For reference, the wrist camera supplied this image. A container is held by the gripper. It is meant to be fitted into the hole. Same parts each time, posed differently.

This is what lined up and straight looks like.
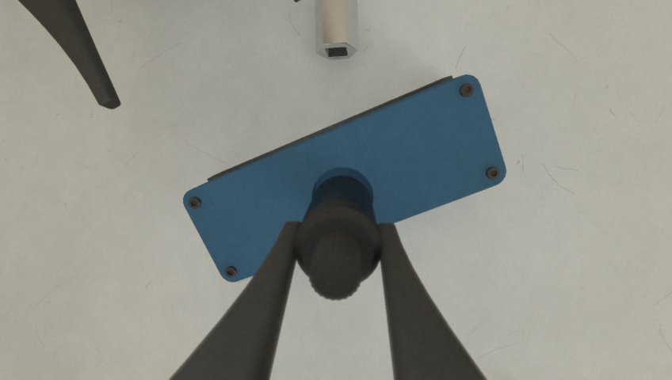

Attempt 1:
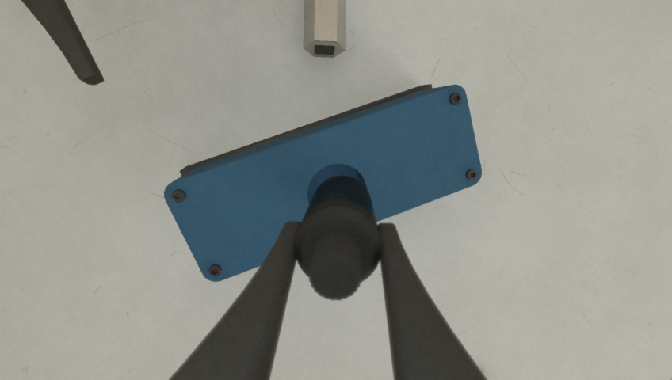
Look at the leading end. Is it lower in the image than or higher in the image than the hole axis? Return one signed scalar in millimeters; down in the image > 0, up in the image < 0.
1.0
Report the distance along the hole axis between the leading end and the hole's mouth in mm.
9.9 mm

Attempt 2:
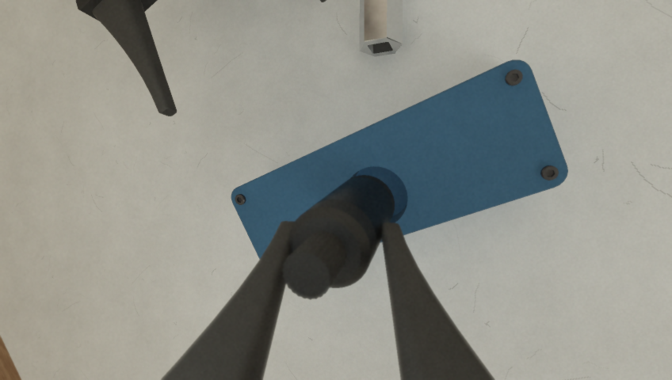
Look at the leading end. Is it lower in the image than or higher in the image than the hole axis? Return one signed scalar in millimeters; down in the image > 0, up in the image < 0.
0.4
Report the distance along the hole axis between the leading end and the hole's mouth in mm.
6.1 mm

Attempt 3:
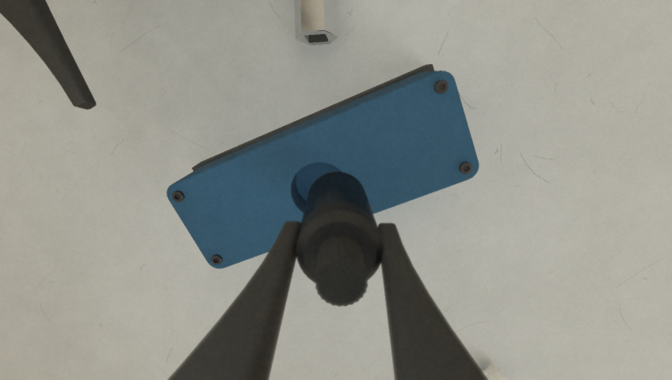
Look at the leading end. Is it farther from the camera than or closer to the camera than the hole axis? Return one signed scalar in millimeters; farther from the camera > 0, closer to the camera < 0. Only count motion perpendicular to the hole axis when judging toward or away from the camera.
-2.8
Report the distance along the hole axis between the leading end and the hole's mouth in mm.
11.8 mm

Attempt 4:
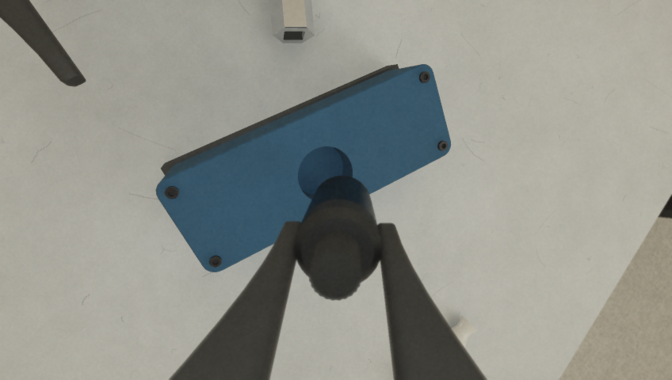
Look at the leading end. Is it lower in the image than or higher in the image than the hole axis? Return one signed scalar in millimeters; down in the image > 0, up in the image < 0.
6.2
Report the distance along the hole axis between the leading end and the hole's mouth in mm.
20.3 mm
